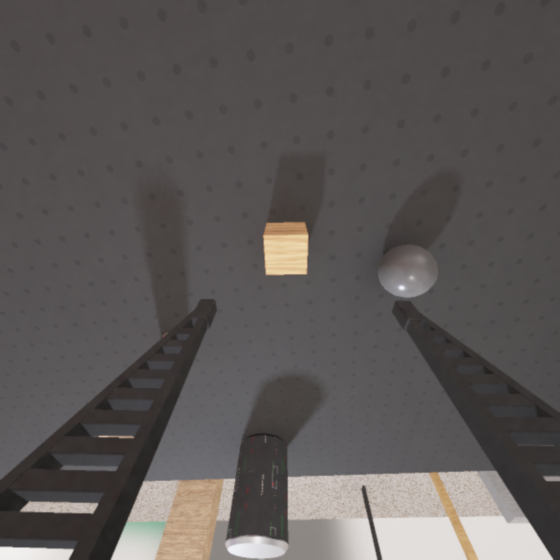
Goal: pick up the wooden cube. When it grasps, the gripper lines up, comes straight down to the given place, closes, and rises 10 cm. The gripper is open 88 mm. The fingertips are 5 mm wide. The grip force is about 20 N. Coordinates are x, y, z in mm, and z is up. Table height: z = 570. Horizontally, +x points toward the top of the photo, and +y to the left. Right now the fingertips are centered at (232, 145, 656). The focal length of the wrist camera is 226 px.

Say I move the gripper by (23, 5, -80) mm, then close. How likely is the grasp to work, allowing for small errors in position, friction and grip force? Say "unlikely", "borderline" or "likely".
unlikely
